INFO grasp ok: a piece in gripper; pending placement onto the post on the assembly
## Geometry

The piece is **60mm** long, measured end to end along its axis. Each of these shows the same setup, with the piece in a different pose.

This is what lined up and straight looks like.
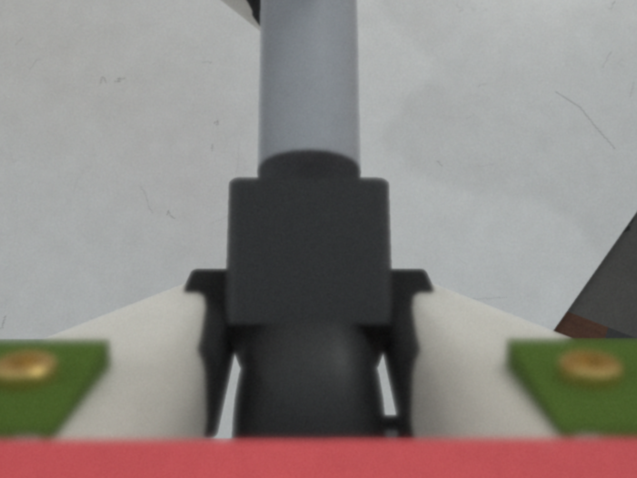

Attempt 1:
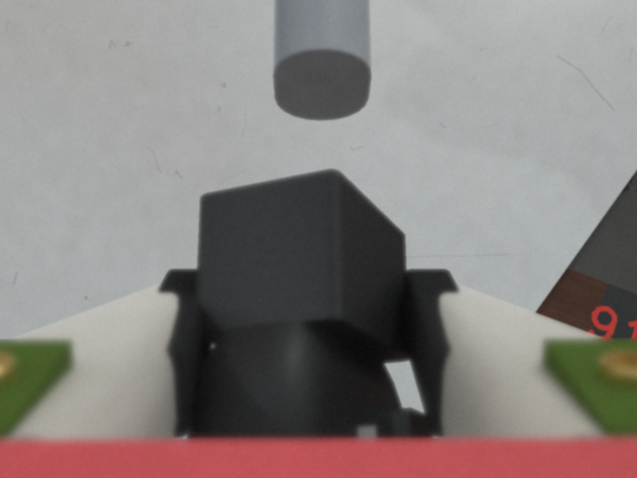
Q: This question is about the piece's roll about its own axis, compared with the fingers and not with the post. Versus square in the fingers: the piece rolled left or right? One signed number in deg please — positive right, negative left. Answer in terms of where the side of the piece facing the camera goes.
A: -25.3

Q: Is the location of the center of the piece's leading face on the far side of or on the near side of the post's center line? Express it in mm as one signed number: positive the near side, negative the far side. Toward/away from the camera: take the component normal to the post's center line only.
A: 1.2

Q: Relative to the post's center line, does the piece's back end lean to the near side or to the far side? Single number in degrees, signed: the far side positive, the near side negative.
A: 0.0

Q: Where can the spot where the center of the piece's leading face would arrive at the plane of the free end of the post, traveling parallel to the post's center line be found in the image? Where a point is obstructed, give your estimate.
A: (308, 82)

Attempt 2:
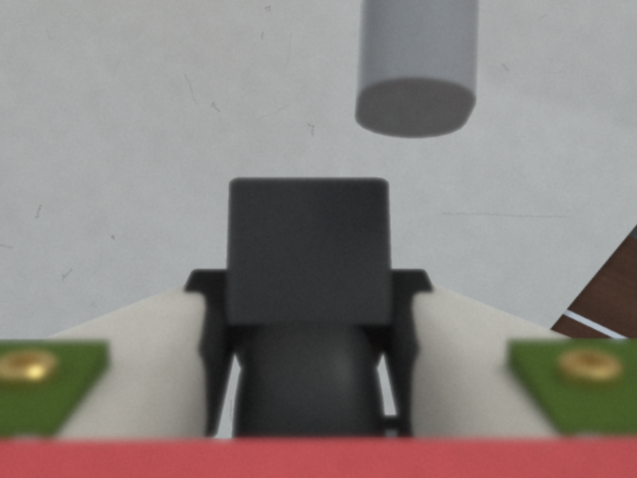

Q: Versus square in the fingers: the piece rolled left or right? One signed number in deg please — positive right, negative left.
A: 0.0

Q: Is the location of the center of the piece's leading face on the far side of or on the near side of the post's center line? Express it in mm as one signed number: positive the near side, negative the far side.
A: -13.9

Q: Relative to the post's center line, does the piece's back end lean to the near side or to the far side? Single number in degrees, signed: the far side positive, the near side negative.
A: -7.8

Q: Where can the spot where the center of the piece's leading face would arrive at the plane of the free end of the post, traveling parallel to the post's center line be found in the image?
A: (313, 143)

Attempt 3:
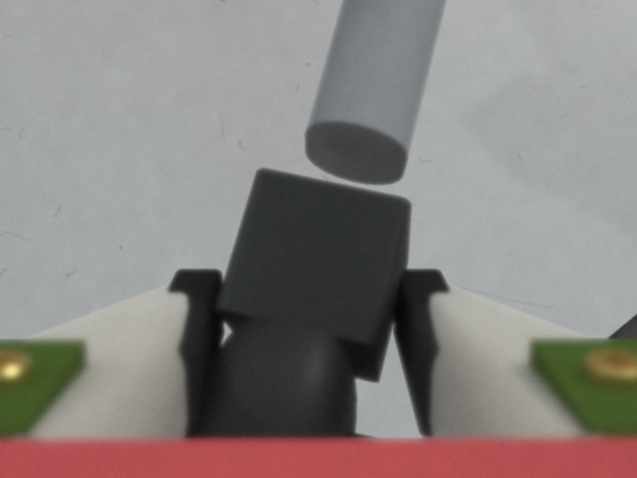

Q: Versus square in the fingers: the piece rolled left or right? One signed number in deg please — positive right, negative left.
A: -5.5

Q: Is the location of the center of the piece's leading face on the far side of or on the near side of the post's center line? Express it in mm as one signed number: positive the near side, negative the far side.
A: -2.7

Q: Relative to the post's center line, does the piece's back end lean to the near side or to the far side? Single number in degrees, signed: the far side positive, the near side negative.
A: -1.4

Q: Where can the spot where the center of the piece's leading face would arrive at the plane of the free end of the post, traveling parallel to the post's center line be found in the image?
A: (353, 163)

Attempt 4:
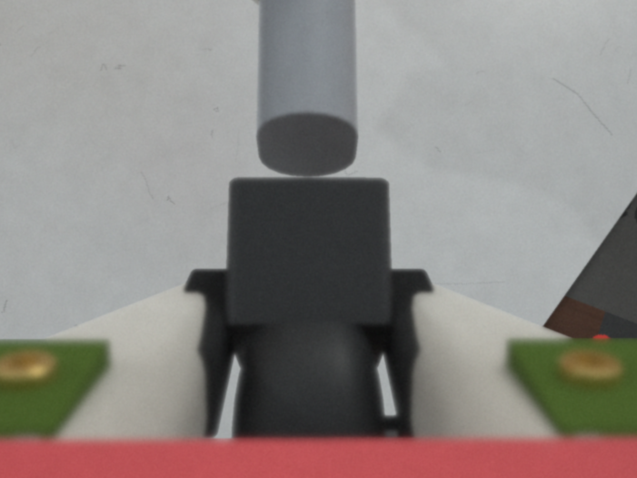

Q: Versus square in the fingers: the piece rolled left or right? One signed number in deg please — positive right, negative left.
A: 0.0

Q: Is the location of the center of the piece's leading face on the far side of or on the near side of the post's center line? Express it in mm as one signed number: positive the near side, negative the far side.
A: 0.3

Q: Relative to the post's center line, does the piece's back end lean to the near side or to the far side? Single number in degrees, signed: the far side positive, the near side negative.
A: 0.0

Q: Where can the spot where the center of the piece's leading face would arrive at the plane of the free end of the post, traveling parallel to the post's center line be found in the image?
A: (309, 146)
